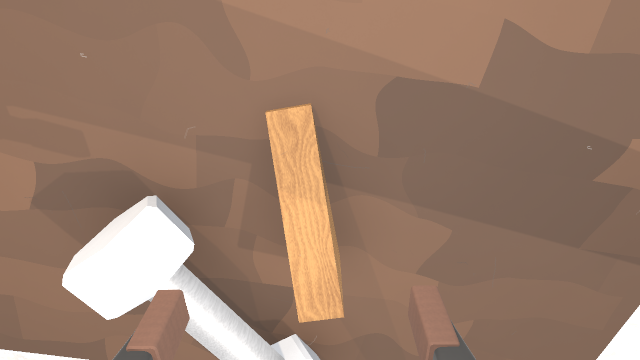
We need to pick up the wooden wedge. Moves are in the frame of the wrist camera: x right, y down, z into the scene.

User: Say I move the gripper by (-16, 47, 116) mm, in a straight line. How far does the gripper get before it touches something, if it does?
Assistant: About 79 mm

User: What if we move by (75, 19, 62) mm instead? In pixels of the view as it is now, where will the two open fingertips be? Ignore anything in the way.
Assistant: (380, 300) and (528, 298)

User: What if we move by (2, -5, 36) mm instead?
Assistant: (222, 263) and (394, 260)
